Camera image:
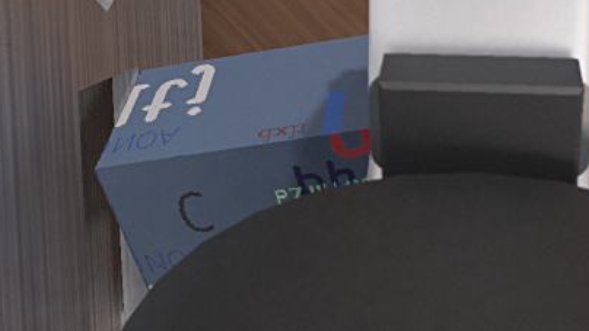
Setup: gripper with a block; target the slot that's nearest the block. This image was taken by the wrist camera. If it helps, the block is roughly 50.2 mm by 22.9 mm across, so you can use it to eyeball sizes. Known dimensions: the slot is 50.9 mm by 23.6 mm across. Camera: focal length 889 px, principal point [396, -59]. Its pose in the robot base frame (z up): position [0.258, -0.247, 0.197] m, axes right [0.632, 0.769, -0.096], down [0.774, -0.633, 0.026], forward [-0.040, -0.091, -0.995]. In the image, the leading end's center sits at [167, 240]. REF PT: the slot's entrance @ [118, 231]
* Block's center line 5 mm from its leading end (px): [197, 236]
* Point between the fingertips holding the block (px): [478, 172]
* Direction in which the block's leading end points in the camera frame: [-0.98, 0.16, 0.10]
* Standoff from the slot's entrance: 9.8 mm
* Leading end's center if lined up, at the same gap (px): [176, 230]
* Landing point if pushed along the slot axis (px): [107, 241]
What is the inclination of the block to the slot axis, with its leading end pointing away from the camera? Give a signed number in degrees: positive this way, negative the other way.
2
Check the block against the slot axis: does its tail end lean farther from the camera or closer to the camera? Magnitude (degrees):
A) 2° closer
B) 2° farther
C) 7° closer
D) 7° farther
A
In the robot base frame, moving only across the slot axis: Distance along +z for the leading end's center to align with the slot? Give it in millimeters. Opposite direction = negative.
-4.2
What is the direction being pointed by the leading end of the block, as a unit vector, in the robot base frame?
[-0.50, -0.87, 0.00]
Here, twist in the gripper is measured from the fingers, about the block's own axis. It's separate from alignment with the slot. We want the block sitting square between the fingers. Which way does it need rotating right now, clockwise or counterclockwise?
It needs rotating clockwise, by 3°.
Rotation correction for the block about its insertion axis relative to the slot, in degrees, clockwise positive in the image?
+26
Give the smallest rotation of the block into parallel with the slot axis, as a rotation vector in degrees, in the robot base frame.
[0, 0, -7]
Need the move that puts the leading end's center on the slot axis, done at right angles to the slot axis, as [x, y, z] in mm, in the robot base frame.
[-0.2, 0.1, -4.2]
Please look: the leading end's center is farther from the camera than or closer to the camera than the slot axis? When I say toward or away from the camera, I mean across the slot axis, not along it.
Closer
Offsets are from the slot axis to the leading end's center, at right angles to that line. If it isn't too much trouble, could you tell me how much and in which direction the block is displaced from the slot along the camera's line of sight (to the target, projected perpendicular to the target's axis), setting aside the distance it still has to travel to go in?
3.9 mm toward the camera
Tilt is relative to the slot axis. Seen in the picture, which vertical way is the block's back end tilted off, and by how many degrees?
Up, 7°
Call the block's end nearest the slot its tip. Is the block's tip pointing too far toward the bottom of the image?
Yes
